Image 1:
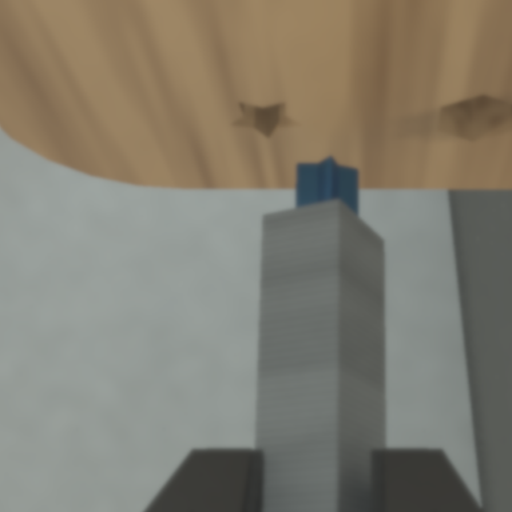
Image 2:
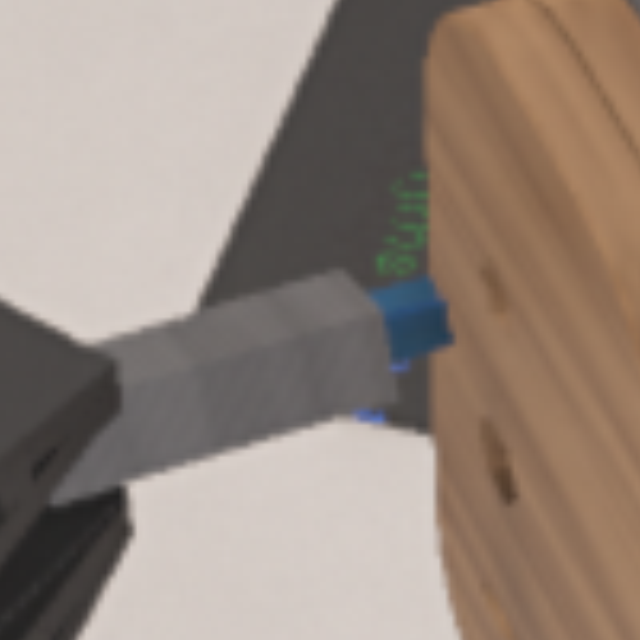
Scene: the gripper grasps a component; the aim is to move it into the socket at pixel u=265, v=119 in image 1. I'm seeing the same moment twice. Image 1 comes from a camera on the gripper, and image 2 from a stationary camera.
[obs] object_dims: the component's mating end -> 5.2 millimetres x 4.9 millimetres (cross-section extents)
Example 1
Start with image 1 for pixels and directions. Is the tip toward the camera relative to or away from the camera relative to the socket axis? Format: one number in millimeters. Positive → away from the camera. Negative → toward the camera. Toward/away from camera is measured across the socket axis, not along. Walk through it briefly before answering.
Image 1: tip at [326, 170], socket at [265, 119]
Image 2: tip at [441, 312], socket at [496, 295]
Let g be the gap along the axis, d the offset away from image 1's camera, and s the offset to the right in image 1
s ≈ 5.0 mm
In image 1 it looks 3.8 mm out along the axis: 0.86 g + 0.51 d - 0.02 s = 3.8
In image 2 it looks 0.1 mm across the axis (down is positive): -0.8 d + 0.6 s = 0.1
Solving: g = 2.4 mm, d = 3.6 mm
Answer: 3.6
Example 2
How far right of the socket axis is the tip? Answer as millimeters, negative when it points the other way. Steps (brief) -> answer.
Tip at [326, 170], socket at [265, 119]
Gap along the axis ≈ 2.4 mm
Pushed straight in, it lands at [326, 144]
Its miss has a component of 61.9 px right
Scale that way ≈ 12.32 px/mm
Offset = 61.9 / 12.32 = 5.0 mm
Answer: 5.0
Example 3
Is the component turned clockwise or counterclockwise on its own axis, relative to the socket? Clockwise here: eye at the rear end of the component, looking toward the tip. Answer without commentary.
counterclockwise
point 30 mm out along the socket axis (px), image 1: [252, 497]
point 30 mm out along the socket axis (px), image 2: [71, 422]
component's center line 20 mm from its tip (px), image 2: [163, 396]
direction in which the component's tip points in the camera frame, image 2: [0.91, -0.30, 0.29]
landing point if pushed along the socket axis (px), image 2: [474, 302]
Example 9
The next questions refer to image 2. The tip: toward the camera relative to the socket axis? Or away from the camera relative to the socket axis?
away
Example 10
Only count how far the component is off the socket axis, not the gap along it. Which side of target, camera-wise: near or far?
Far.
